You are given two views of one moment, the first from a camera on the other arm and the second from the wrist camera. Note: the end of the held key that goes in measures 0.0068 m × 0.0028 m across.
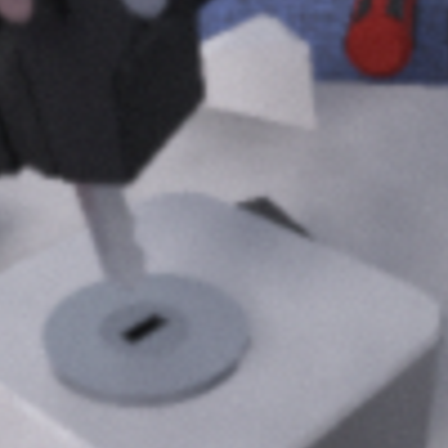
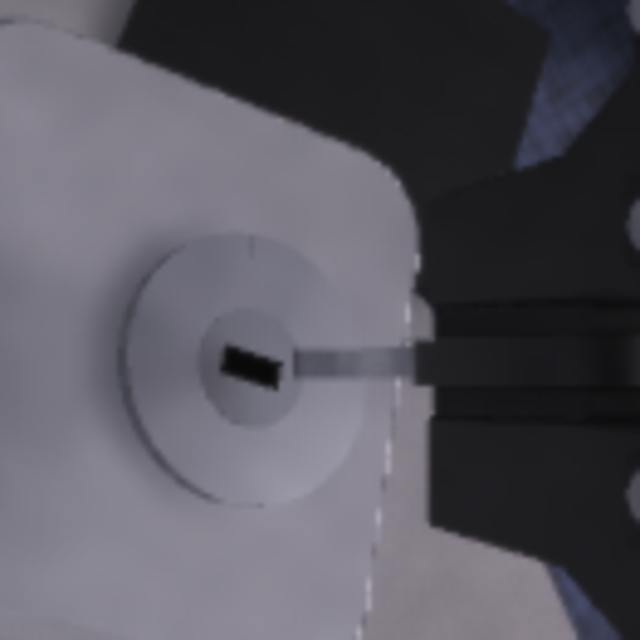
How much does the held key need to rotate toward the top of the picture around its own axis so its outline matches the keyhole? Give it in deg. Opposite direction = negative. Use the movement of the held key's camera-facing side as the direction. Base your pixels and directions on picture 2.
17
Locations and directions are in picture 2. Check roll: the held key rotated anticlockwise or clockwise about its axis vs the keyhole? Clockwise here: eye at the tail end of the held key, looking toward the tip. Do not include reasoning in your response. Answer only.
Anticlockwise
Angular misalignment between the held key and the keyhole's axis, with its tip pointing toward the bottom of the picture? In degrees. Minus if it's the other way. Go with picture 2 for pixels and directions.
-11
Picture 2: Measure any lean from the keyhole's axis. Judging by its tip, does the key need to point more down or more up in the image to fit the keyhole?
down
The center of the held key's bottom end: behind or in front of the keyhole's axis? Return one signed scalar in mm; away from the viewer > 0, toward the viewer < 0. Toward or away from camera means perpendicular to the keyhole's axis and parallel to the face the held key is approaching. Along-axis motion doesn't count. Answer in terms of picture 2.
0.6
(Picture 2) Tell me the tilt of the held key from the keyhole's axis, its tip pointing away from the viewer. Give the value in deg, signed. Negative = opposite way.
-6
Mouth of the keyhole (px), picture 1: (144, 328)
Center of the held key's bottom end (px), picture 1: (133, 283)
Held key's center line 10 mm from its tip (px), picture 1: (113, 223)
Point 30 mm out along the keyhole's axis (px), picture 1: (133, 134)
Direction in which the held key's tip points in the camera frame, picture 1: [0.21, 0.77, 0.61]
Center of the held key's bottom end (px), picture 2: (300, 363)
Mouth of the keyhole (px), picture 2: (251, 367)
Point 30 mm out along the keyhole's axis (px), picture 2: (433, 311)
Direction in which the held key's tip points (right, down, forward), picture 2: [-0.56, 0.00, 0.83]
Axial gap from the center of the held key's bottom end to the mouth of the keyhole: 7.8 mm
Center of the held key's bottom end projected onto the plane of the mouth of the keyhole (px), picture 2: (259, 375)
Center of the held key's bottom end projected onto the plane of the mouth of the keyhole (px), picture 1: (136, 330)
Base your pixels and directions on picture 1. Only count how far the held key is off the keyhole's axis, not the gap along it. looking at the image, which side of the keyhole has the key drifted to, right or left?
left
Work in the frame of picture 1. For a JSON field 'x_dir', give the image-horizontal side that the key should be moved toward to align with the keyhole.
right
